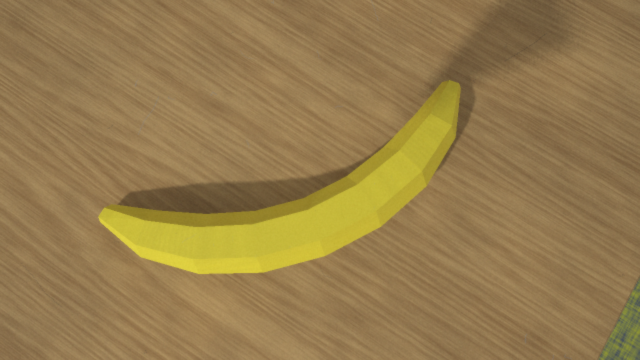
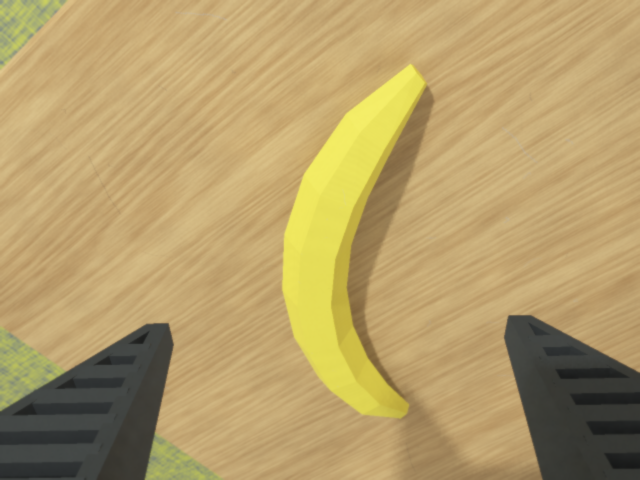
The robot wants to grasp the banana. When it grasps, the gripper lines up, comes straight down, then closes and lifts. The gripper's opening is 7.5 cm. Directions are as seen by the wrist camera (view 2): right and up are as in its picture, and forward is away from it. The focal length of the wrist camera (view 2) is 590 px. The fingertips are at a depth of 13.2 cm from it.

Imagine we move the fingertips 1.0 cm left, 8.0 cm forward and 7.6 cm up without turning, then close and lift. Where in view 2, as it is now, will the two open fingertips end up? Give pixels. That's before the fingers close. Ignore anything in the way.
(199, 89) and (407, 82)

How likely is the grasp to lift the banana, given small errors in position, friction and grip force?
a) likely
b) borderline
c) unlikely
c

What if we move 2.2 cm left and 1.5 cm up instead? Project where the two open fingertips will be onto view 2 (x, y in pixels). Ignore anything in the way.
(74, 269) and (407, 261)

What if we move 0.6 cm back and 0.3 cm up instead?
(164, 326) and (514, 318)

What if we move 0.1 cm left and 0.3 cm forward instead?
(170, 331) and (497, 324)

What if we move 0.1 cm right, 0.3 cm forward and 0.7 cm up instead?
(177, 300) and (504, 292)
